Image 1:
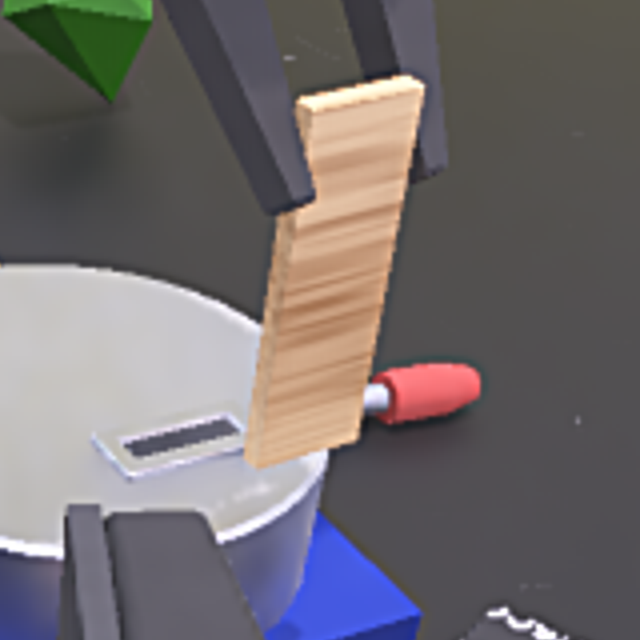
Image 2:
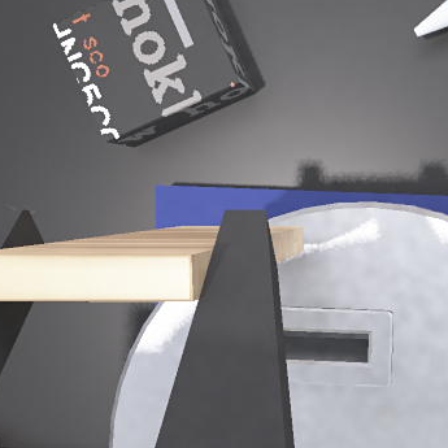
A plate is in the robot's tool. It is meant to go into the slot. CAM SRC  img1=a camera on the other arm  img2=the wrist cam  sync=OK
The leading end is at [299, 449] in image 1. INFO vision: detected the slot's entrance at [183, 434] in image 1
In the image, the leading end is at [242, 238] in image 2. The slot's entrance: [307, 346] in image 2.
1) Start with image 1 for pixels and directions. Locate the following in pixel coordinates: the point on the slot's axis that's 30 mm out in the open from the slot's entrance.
[207, 277]
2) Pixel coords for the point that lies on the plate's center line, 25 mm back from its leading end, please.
[323, 314]
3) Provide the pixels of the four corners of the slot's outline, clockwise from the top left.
[122, 440], [227, 414], [243, 429], [137, 456]
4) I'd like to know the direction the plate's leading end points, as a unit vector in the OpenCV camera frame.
[-0.02, 0.80, 0.60]
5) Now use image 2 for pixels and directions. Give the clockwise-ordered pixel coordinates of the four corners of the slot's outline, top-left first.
[246, 329], [368, 334], [367, 363], [246, 358]
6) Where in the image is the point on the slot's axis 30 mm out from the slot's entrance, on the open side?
[269, 386]
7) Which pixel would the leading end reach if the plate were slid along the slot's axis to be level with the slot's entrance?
[251, 237]
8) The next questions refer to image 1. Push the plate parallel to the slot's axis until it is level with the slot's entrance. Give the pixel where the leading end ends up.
[293, 481]
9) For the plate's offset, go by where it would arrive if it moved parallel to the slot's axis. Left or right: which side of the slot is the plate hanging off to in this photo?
right
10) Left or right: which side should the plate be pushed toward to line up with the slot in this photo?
left
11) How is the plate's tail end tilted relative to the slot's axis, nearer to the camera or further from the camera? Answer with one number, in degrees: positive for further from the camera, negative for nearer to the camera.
0
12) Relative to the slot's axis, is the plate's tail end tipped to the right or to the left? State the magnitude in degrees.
1° left
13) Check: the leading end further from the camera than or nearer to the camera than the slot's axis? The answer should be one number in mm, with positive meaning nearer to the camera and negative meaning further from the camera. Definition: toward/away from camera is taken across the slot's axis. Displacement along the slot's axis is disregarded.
8.0
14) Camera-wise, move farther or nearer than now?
Farther
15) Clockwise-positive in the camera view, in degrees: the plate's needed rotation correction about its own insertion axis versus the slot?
2°
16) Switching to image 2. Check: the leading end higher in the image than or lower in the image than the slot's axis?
Higher
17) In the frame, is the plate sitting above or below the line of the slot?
Above
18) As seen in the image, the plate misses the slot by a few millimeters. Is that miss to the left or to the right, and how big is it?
To the left, 9.1 mm
